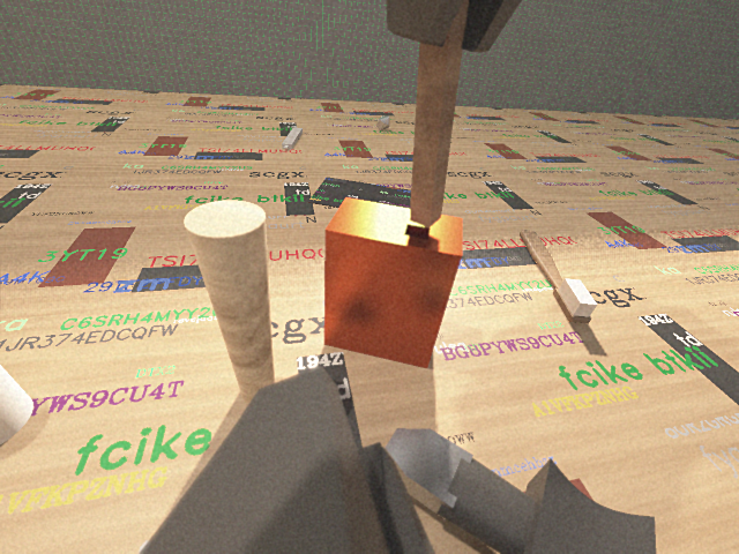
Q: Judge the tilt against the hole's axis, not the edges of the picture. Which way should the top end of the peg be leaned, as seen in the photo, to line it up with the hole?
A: Right
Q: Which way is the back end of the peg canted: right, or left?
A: It's canted left.
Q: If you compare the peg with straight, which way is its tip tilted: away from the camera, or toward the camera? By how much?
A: Away from the camera, 5 degrees
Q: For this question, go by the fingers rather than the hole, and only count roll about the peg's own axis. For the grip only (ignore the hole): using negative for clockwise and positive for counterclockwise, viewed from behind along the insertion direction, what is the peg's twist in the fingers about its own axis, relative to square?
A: 11°
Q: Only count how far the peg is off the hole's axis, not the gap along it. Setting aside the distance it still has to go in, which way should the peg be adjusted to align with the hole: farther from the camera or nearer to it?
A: Nearer
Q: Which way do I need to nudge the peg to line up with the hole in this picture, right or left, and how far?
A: Left, 2.0 mm
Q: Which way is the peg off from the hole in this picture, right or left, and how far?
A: Right, 2.0 mm
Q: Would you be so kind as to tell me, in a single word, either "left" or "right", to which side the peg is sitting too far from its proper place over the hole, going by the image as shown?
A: right
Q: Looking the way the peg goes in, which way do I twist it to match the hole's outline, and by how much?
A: Counterclockwise, 25°
